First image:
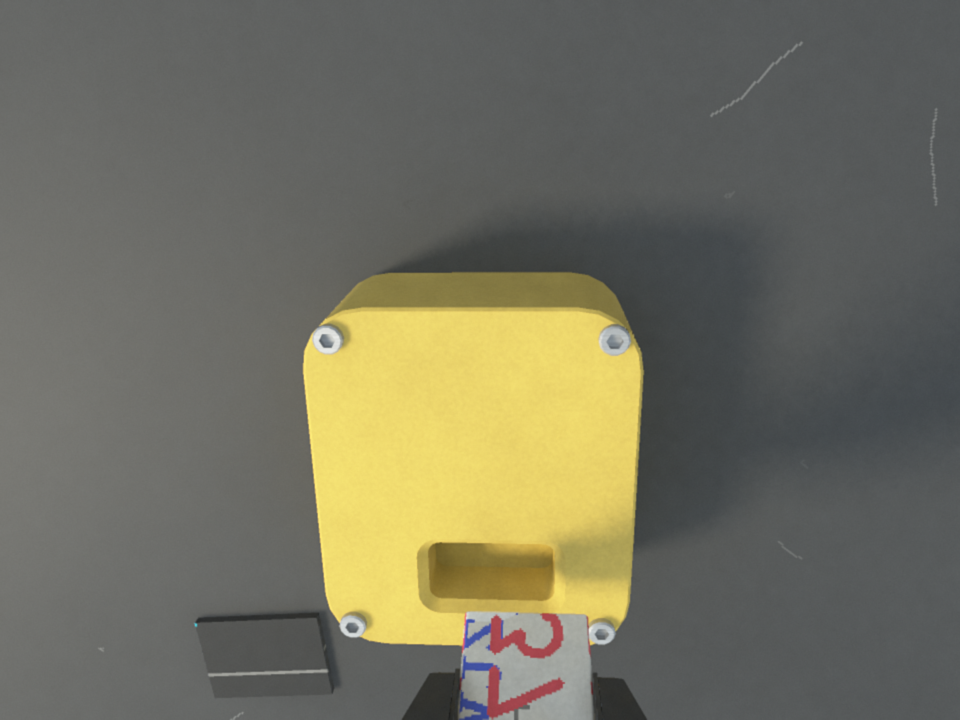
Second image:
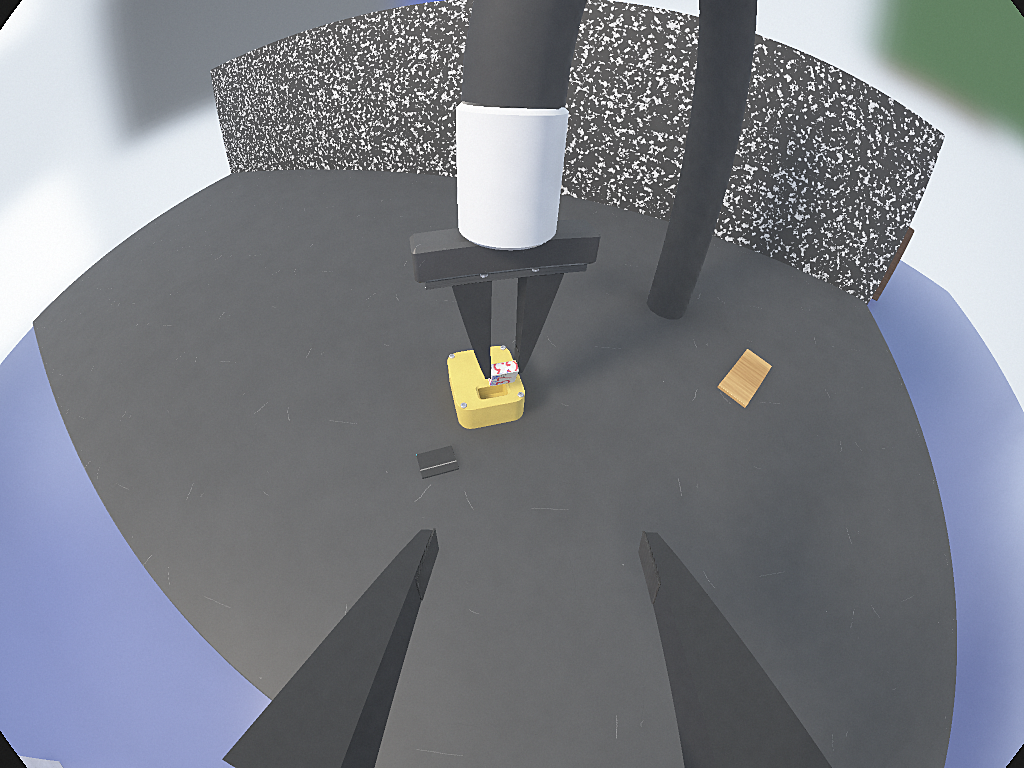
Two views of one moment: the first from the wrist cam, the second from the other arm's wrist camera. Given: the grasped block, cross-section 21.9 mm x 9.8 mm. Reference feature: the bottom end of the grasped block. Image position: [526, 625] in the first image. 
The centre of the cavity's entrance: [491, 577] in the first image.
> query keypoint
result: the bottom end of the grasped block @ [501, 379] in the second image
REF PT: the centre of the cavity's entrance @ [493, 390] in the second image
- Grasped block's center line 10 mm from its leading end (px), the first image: [525, 679]
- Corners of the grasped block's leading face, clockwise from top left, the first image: [467, 610], [585, 614], [582, 639], [470, 635]
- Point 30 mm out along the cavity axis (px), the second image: [493, 366]
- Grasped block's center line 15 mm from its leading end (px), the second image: [503, 372]
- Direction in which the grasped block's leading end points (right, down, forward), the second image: [-0.14, 0.36, 0.92]
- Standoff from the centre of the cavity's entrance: 13.1 mm
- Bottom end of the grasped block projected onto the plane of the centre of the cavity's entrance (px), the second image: [500, 389]
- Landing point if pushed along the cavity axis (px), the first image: [526, 581]
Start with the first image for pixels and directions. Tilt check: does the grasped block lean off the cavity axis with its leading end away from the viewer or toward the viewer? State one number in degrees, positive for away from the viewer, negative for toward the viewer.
-22
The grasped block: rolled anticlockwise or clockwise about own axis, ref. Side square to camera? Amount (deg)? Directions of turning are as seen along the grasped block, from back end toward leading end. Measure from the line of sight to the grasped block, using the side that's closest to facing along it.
0°
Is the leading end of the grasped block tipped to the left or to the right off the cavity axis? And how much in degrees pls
1° left
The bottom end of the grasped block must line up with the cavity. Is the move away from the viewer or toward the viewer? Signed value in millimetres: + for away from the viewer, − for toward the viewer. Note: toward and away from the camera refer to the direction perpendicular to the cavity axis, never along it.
-0.3
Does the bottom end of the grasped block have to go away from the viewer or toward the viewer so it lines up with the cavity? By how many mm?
0.3 mm toward
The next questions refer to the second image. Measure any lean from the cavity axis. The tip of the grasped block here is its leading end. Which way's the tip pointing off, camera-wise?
Away from the camera.
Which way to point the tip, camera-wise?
Toward the camera.
